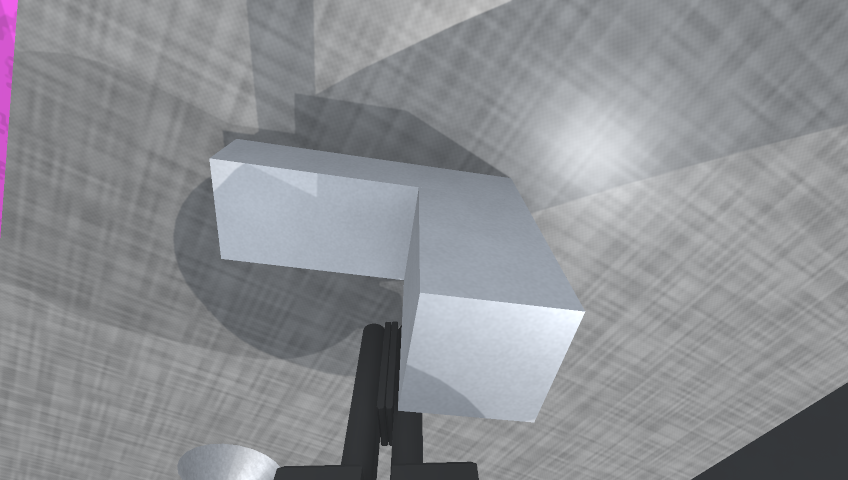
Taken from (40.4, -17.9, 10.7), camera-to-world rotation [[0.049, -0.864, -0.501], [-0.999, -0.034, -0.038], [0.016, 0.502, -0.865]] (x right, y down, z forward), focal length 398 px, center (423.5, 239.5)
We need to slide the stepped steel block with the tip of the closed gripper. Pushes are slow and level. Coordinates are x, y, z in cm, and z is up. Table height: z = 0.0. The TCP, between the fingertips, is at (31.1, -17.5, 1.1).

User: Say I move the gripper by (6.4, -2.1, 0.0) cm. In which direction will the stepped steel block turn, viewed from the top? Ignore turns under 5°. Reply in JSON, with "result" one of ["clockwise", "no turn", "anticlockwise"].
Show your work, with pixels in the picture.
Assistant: The push goes from (393, 339) to (481, 149).
In the picture, it goes mostly up.
The center of mass is at (412, 248). Projected to the push's height, it's at (412, 227).
The push's line passes right of the center of mass.
Pushing up, right of the center of mass, turns it counterclockwise.
Answer: {"result": "anticlockwise"}
